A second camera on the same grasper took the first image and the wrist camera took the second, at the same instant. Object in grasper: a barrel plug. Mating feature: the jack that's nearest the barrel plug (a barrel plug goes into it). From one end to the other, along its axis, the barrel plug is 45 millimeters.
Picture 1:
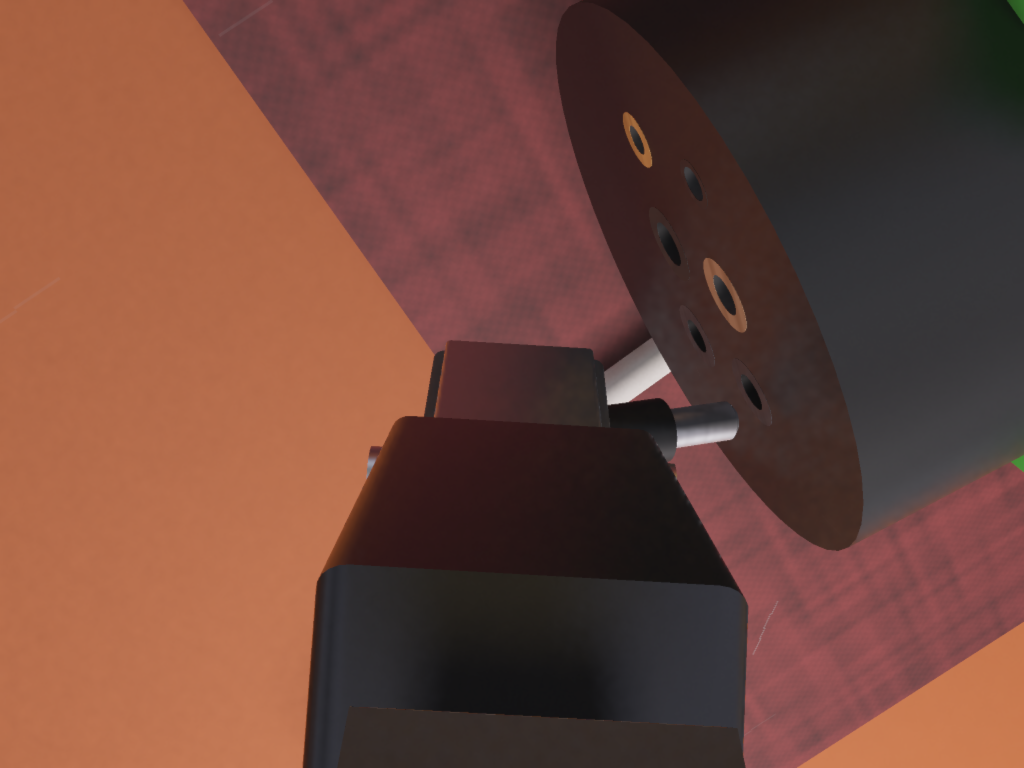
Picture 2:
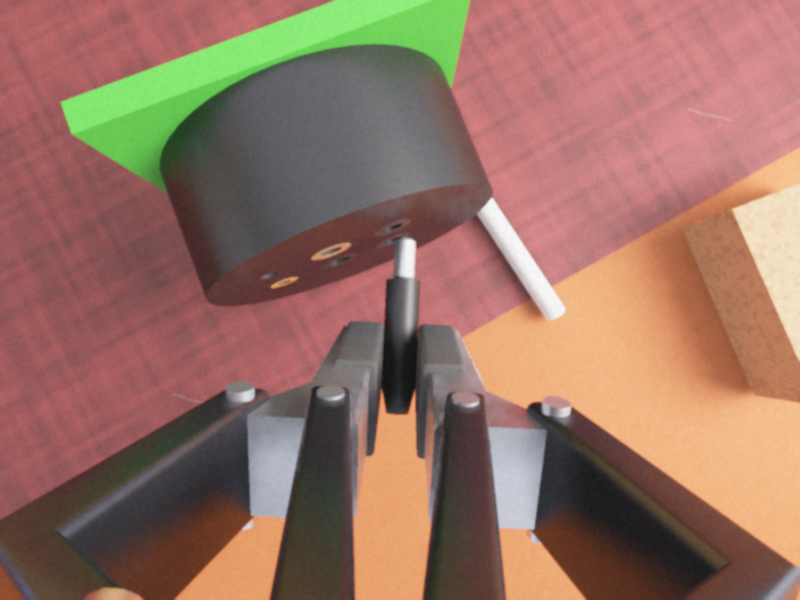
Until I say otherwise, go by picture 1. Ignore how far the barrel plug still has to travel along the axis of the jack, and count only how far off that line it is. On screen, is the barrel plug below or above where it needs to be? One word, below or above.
below

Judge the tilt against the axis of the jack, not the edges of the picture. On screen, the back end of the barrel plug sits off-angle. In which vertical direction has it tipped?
Up

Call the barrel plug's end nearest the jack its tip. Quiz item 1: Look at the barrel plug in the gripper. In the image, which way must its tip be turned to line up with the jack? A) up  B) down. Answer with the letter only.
A

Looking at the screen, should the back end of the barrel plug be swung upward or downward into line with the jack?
downward

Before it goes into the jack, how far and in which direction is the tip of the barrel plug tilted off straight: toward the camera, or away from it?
18° away from the camera
